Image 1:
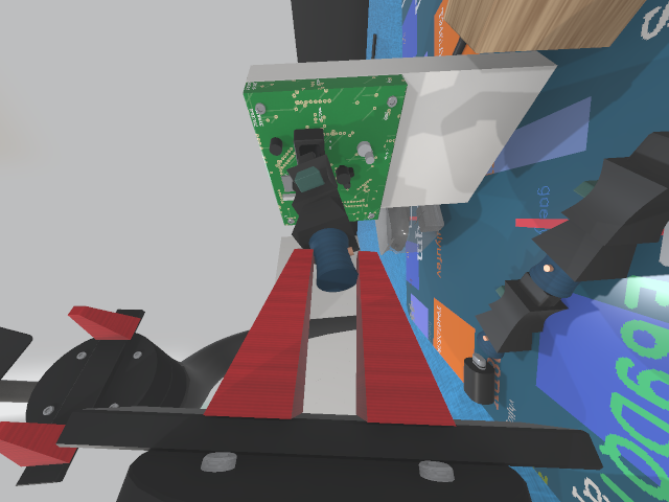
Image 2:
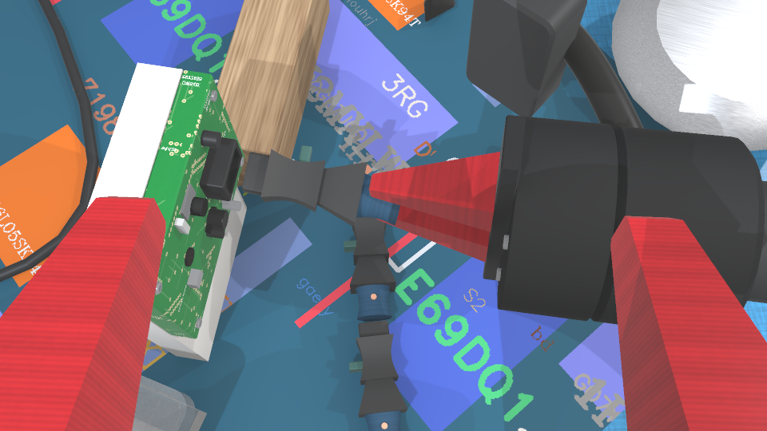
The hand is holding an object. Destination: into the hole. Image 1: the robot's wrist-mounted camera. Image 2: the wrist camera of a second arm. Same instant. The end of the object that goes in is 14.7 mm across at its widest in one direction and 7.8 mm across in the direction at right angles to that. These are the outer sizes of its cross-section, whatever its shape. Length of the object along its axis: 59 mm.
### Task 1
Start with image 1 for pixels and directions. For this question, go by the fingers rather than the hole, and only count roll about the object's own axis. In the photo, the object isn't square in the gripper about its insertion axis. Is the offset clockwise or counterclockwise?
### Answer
Counterclockwise
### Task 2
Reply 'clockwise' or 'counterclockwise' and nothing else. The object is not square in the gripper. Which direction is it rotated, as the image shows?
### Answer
counterclockwise
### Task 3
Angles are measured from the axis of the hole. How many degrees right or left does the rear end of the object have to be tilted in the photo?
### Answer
8° left.
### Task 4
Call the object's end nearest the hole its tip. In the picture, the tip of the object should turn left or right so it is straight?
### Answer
right
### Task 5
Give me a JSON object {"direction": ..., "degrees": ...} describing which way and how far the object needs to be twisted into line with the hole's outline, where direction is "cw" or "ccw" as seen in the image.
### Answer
{"direction": "cw", "degrees": 15}
